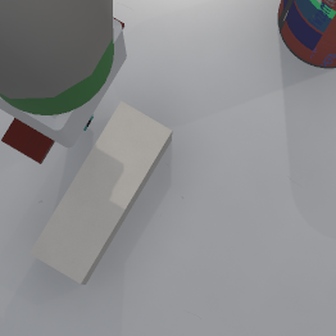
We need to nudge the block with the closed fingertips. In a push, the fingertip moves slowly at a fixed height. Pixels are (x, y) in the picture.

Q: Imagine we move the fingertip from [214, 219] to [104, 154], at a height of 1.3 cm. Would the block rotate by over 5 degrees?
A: Yes.
